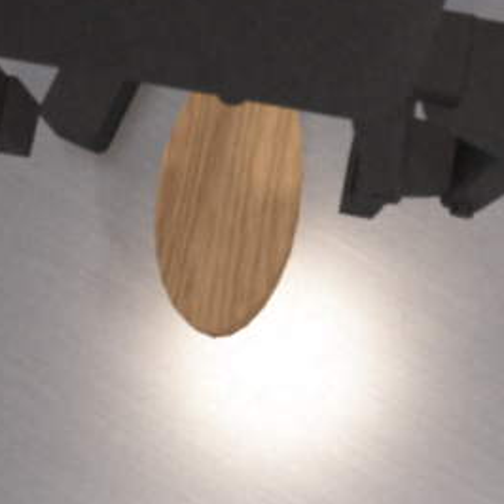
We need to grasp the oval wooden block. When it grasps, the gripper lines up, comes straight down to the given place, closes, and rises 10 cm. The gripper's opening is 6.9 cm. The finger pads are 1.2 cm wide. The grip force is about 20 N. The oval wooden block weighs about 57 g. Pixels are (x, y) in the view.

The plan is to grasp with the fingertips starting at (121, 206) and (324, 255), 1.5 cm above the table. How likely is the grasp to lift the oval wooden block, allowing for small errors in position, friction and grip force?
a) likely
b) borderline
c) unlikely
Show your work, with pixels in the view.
Way in: clear.
The fingers overlap it by 1.5 cm from their tips.
Width at the pads: 4.3 cm
Once gripped, the pads press on it head-on.
Weight: about 57 g
Center of mass: (231, 200), 1.0 cm horizontally from the middle of where it's gripped
The pads can hold that.
Answer: a
